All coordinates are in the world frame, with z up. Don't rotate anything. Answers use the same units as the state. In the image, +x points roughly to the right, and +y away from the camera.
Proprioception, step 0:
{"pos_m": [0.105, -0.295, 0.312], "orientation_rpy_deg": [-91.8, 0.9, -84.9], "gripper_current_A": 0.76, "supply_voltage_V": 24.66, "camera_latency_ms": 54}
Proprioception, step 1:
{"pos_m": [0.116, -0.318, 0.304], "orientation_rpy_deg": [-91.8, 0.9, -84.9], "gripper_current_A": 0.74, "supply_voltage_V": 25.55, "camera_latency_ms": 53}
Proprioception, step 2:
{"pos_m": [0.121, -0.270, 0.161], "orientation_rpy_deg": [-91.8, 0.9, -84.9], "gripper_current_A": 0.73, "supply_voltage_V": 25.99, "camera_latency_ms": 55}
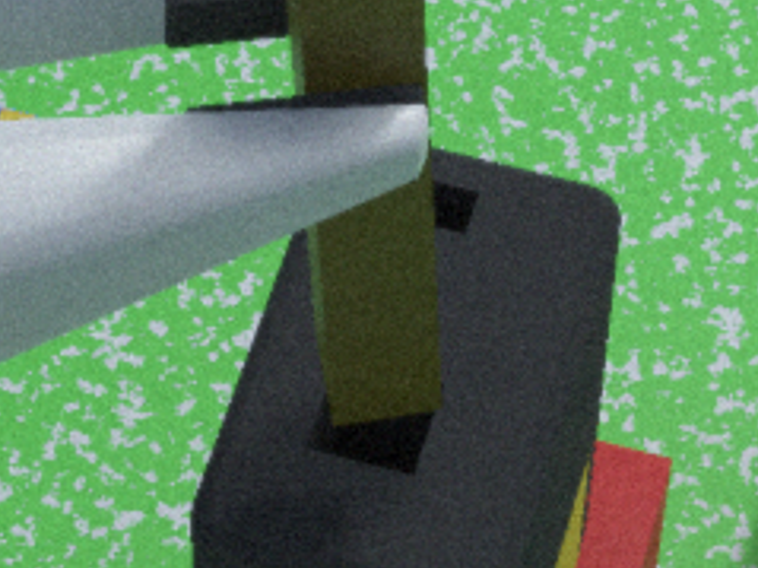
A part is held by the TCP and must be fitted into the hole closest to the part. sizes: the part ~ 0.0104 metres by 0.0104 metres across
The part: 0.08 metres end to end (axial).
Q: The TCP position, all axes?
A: [0.121, -0.270, 0.161]

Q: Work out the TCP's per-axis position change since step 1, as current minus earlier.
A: [0.005, 0.048, -0.143]

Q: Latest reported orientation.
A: [-91.8, 0.9, -84.9]
